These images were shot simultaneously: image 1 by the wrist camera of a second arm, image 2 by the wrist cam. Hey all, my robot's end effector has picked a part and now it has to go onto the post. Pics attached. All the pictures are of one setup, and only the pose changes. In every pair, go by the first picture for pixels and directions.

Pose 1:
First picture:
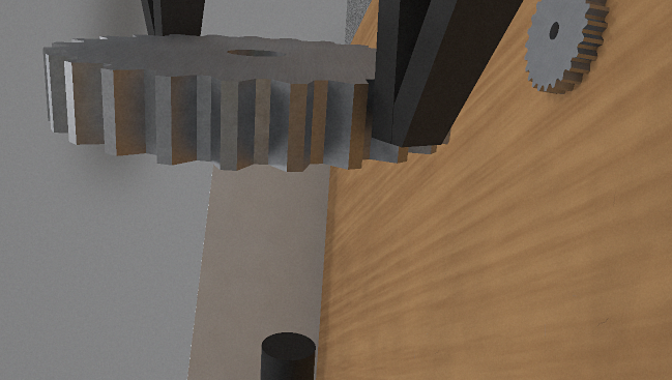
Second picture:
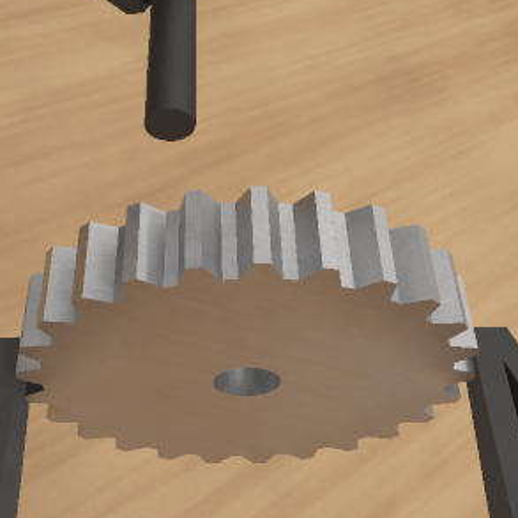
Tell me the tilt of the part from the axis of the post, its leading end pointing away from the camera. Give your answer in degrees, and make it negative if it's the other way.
0.0
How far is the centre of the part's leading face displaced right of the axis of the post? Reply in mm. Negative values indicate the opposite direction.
-5.6
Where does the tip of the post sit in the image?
(288, 345)
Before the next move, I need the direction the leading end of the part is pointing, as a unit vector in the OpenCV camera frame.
[-0.05, 0.95, 0.32]
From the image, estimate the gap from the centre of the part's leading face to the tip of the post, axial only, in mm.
28.8 mm

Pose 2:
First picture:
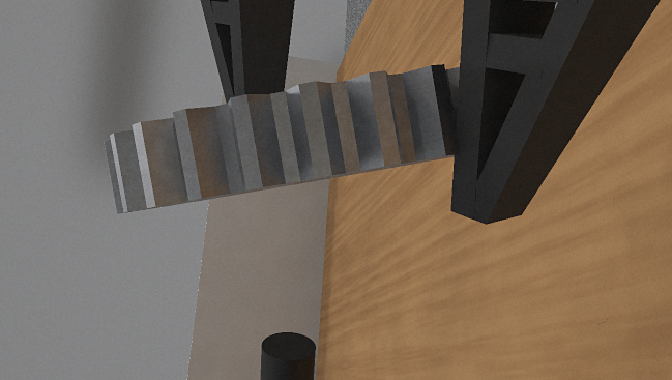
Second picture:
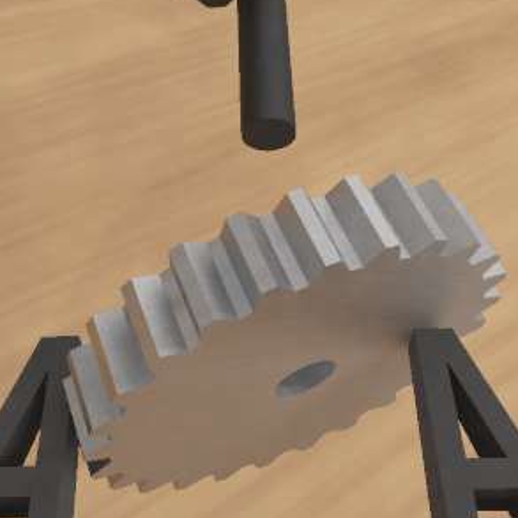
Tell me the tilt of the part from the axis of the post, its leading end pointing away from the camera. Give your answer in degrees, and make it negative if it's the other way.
-16.9
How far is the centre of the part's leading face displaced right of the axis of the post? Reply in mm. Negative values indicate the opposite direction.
3.1
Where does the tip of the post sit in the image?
(288, 345)
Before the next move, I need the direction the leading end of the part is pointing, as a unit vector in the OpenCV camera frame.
[0.17, 0.98, 0.03]
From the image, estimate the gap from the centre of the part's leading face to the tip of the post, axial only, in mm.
22.7 mm

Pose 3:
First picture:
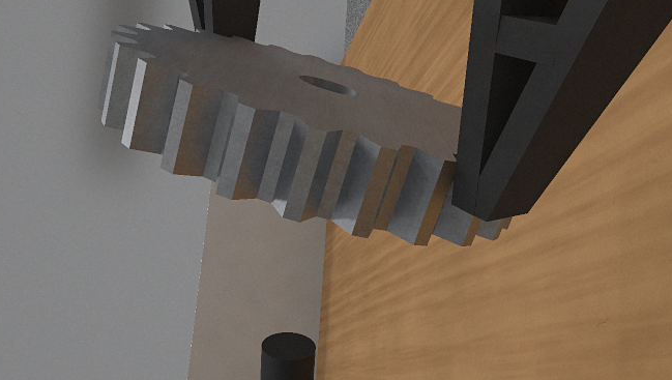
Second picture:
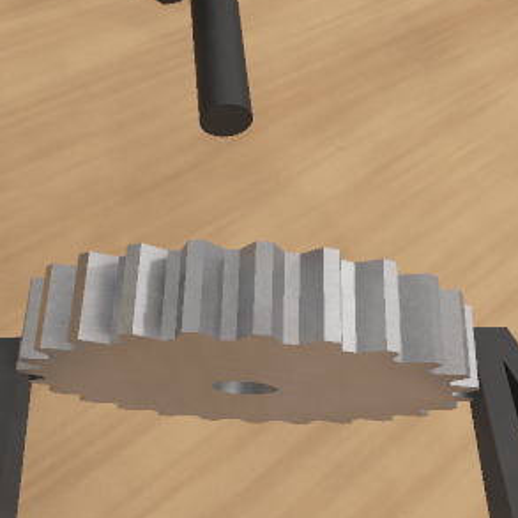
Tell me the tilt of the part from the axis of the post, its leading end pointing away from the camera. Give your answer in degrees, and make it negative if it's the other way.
0.7
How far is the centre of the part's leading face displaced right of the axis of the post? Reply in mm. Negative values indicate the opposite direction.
1.3
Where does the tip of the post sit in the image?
(288, 345)
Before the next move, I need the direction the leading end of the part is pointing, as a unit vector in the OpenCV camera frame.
[-0.28, 0.91, 0.32]
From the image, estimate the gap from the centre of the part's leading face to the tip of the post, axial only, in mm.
26.4 mm

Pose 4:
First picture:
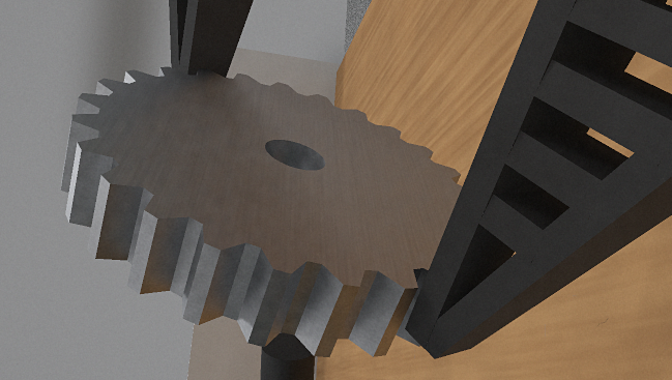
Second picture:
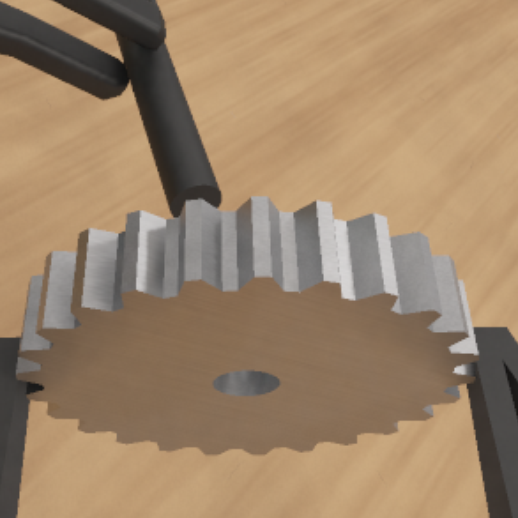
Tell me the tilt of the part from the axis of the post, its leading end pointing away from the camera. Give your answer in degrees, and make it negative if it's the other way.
9.5
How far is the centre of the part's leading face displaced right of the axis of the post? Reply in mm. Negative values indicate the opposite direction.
-2.4
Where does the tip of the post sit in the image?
(288, 345)
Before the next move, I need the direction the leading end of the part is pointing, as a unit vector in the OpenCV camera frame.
[-0.30, 0.84, 0.45]
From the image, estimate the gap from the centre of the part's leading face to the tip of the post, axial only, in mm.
18.7 mm
